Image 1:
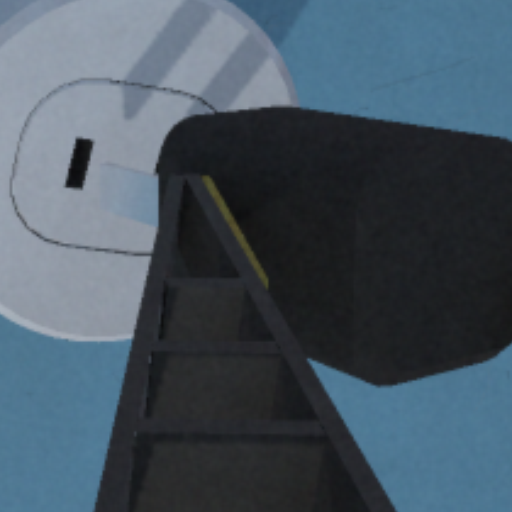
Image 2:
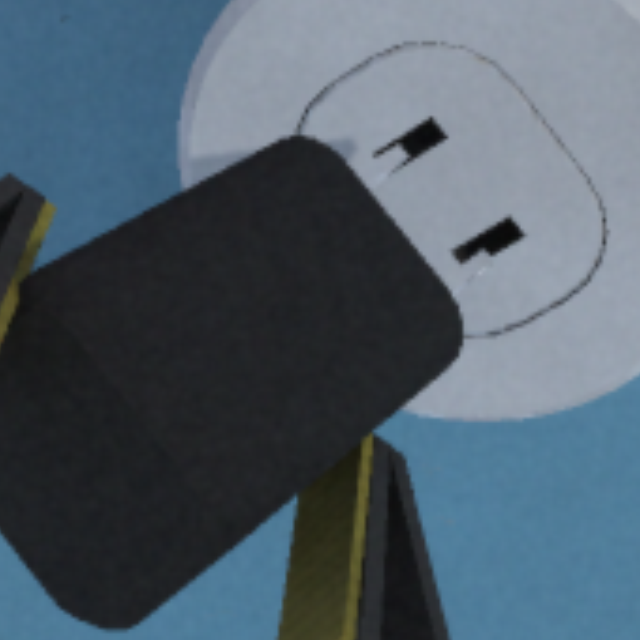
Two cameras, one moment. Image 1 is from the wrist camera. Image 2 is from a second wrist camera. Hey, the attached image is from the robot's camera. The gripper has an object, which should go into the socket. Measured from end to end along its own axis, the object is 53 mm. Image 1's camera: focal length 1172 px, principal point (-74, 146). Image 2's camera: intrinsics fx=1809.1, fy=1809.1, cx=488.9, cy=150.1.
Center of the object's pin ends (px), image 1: (140, 179)
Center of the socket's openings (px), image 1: (121, 169)
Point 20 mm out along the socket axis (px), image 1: (169, 221)
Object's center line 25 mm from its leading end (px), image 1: (266, 213)
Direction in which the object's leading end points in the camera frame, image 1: [-0.44, -0.14, 0.89]
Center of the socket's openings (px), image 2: (449, 195)
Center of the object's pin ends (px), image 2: (428, 219)
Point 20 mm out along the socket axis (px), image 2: (408, 298)
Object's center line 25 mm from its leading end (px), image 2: (280, 320)
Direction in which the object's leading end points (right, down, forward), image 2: [0.47, -0.31, 0.83]
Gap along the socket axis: 5.7 mm
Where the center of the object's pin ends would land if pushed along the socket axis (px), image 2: (439, 191)
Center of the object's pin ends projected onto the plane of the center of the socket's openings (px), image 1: (127, 166)
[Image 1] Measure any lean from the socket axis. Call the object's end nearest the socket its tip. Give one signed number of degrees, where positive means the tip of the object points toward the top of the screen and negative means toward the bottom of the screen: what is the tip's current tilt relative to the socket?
-9
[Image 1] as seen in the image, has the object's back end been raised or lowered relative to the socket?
it's been raised.
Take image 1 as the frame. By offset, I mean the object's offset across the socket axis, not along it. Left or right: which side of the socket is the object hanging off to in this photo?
right
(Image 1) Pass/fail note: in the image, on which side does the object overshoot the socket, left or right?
Right
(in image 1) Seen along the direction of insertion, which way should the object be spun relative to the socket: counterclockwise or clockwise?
It should be spun clockwise.
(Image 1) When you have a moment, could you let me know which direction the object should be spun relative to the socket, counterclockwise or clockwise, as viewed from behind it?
Clockwise
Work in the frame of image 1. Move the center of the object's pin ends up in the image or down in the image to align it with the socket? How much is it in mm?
Down, 0.4 mm
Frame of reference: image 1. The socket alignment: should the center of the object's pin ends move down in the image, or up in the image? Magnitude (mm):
Down, 0.4 mm
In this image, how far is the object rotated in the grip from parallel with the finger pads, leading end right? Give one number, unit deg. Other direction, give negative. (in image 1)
-25
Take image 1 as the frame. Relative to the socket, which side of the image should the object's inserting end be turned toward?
Right
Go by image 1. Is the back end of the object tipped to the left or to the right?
right
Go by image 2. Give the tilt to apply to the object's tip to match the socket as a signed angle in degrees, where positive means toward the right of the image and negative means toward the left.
-19°
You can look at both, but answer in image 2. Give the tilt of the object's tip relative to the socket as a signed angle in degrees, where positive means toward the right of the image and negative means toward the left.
+19°
